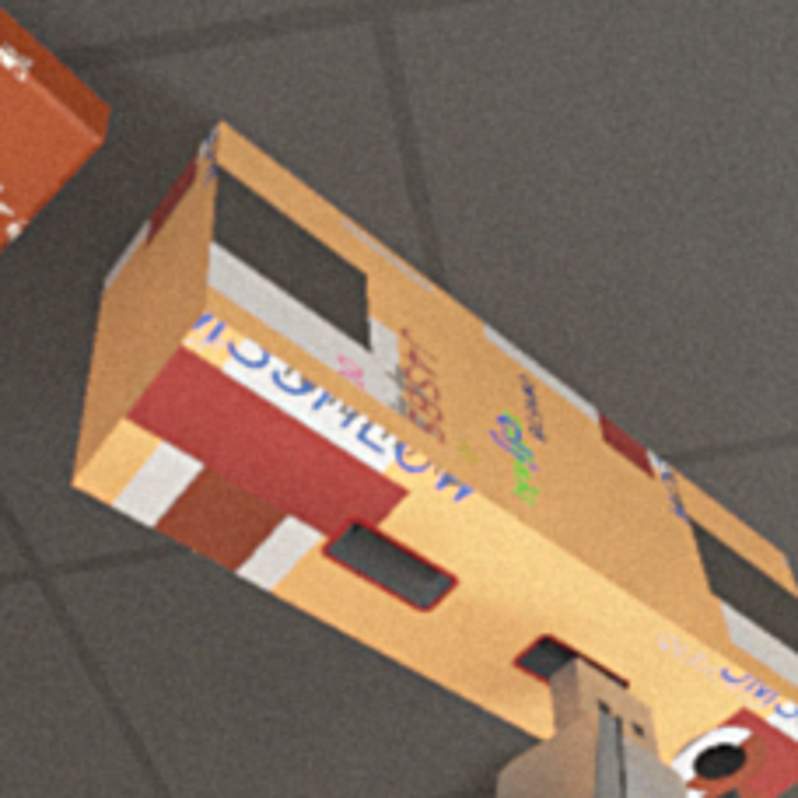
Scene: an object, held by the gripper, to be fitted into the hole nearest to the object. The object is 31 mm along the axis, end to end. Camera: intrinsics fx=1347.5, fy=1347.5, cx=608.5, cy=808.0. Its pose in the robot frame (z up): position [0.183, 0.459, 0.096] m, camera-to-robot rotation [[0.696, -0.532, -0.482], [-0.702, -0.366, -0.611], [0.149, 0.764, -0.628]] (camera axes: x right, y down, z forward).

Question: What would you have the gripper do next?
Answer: Swing the object's back end 2 degrees to the right, pivoting on its tip. Shift the object 3 mm to the left and 2 mm nearer to the camera. Then push it straight in.
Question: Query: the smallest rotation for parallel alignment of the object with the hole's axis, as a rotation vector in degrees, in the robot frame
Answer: [3, 1, 0]
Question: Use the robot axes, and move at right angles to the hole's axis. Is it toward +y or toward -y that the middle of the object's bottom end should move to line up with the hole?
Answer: +y
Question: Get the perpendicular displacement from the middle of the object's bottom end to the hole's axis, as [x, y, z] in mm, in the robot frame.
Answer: [-0.6, 3.5, 0.0]
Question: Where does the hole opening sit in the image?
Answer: [572, 673]
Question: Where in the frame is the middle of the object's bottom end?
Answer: [600, 693]
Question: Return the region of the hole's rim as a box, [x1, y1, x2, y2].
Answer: [515, 635, 626, 709]
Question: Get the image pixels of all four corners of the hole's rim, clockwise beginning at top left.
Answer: [515, 662], [545, 635], [626, 684], [596, 709]
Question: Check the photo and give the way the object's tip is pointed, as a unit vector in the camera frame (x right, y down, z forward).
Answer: [-0.11, -0.75, 0.65]
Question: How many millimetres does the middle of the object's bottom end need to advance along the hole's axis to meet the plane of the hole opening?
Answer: 1 mm
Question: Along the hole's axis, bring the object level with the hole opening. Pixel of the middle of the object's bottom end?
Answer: [598, 683]
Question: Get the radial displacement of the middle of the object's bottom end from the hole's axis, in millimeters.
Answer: 4 mm
